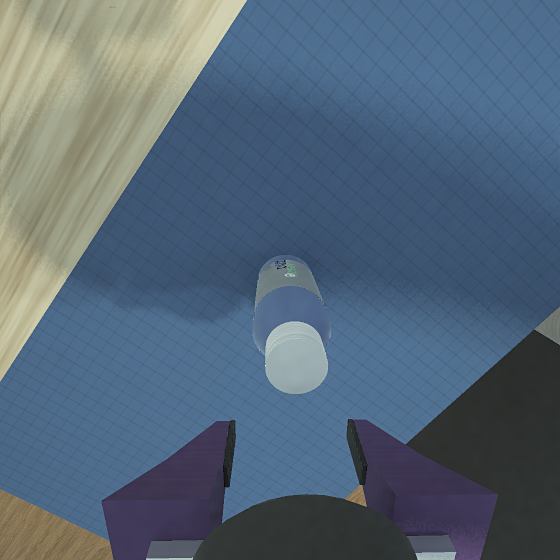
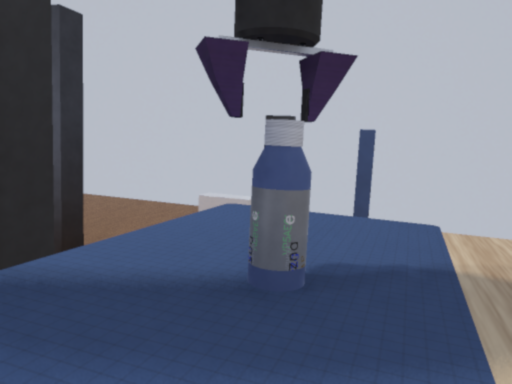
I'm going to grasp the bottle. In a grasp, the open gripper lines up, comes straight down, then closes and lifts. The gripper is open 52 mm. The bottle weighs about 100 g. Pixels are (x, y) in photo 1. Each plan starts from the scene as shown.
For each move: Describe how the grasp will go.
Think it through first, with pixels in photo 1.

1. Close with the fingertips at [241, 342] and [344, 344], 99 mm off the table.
Way in: clear.
The fingers overlap it by 21 mm from their tips.
Width at the pads: 28 mm
Once gripped, the pads press on it head-on.
Weight: about 100 g
Center of mass: [288, 308], 0 mm horizontally from the middle of where it's gripped
The pads can hold that.
Answer: It's held firmly, and lifts cleanly.

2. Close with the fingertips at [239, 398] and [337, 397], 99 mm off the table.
Way in: clear.
Between the pads: nothing. They close 12 mm to the side of it.
Answer: The fingers miss it, and close on air.
